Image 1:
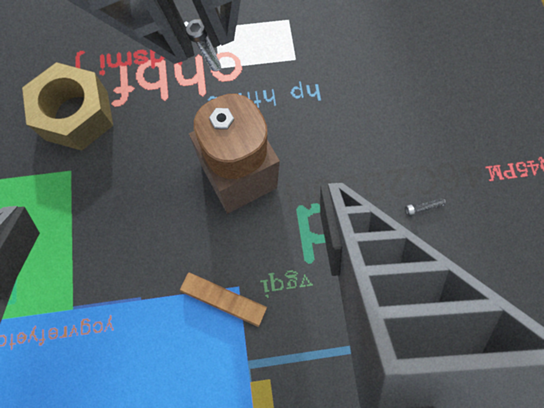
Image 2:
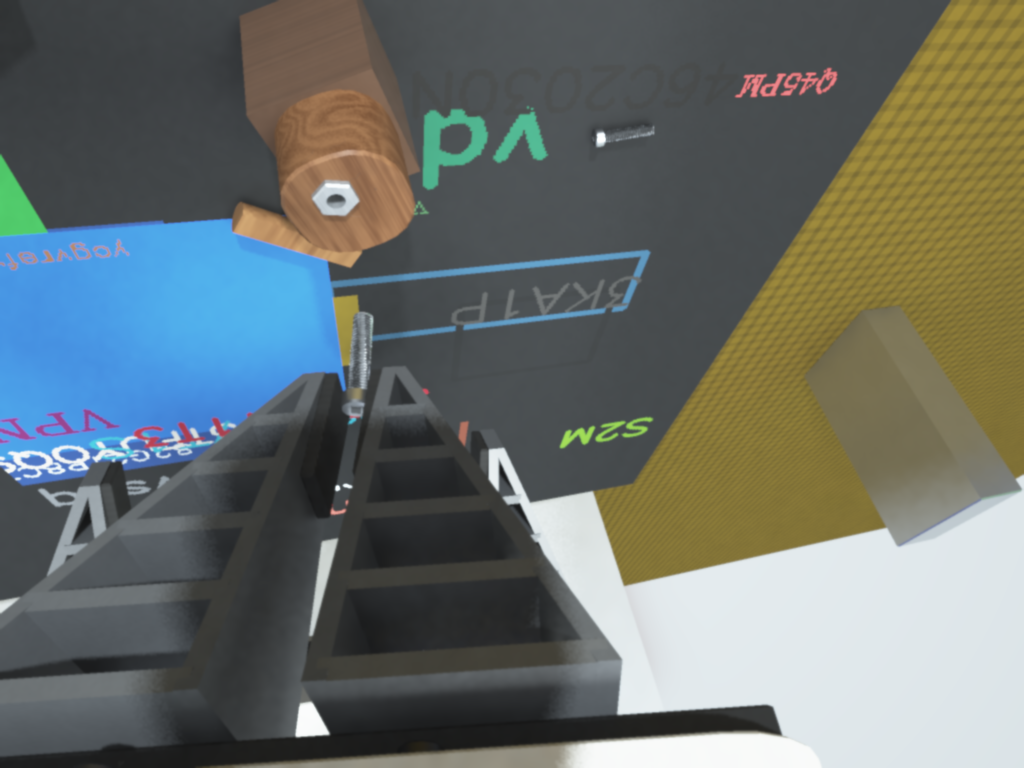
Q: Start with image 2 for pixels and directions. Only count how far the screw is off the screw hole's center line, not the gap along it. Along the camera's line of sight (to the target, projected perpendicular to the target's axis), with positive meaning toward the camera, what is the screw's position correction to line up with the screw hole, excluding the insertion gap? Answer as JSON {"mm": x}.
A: {"mm": -1.1}

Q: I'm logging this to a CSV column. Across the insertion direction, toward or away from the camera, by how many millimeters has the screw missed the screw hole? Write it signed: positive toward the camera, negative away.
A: 1.1

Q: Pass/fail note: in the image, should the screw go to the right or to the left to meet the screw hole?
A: To the left

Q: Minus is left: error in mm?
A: 1.7 mm

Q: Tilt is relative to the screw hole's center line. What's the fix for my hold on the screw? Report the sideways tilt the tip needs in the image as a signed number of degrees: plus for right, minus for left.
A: -11°

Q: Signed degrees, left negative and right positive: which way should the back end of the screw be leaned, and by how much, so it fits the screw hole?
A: +11°
